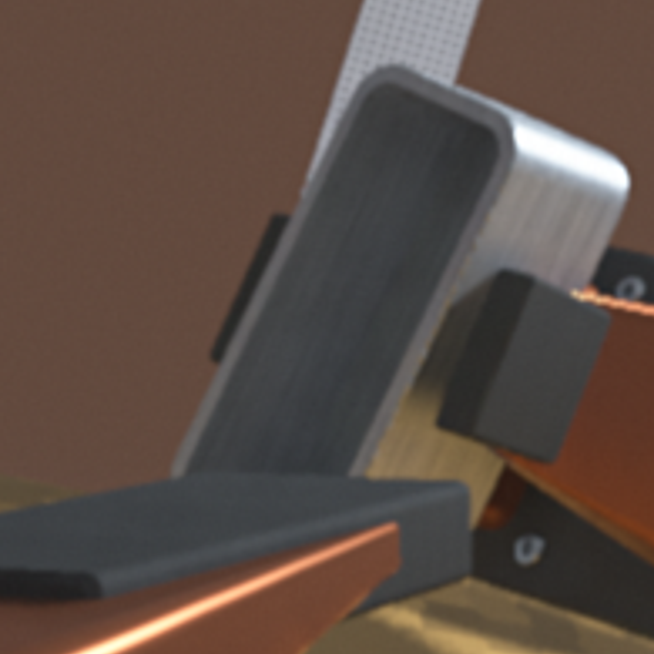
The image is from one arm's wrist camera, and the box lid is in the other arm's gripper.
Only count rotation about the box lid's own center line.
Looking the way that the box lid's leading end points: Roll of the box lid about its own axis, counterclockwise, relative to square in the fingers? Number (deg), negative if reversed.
10
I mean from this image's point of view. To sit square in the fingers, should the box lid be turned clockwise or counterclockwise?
Counterclockwise
